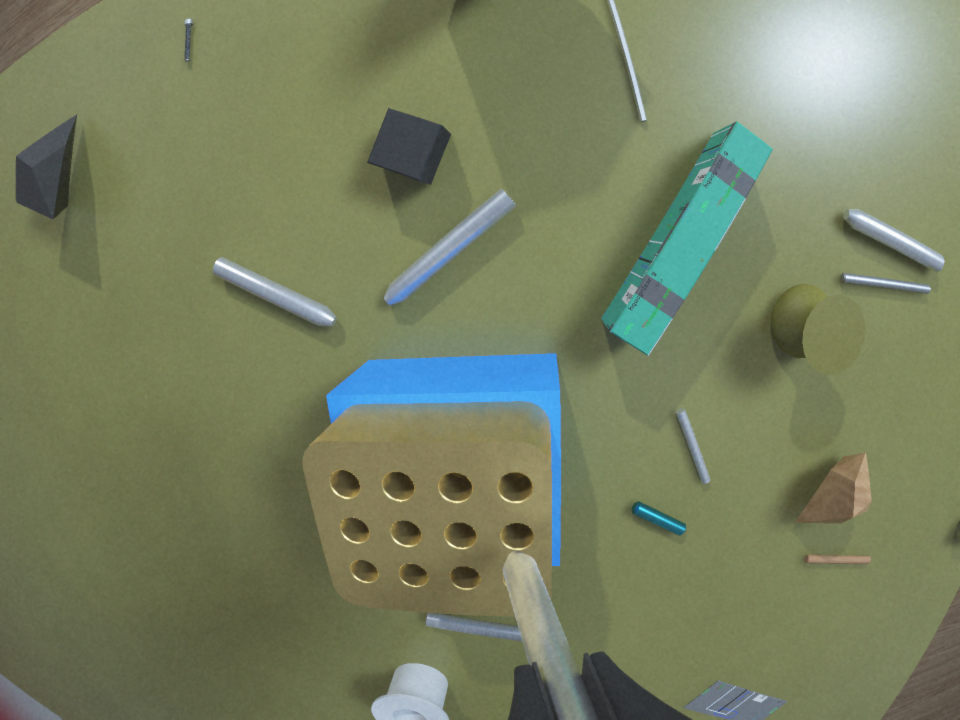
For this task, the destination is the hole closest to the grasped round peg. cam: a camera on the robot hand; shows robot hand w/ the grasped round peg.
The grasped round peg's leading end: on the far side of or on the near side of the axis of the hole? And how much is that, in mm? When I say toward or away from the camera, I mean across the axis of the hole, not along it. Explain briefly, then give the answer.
Tip at (516, 557), hole at (517, 536)
Gap along the axis ≈ 9.7 mm
Pushed straight in, it lands at (517, 538)
Its miss has a component of 1.5 px to the far side
Scale that way ≈ 2.64 px/mm
Offset = 1.5 / 2.64 = 0.6 mm
Answer: far side, 0.6 mm
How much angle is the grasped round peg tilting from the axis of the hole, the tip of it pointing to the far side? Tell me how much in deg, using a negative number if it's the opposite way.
+6
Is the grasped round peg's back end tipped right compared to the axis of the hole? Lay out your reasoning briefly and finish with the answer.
Tip at (516, 557)
50 mm back along its center line: (559, 683)
If it were straight, that would be at (500, 699)
The difference has a component of 56.2 px right
At about 4.93 px/mm, that's 56.2 / 4.93 = 11.4 mm
Its back end leans asin(11.4 / 50) = 13° that way, so its tip points left
Answer: yes
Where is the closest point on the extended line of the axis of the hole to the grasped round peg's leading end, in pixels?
(515, 556)
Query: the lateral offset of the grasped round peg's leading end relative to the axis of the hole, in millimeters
0.6 mm
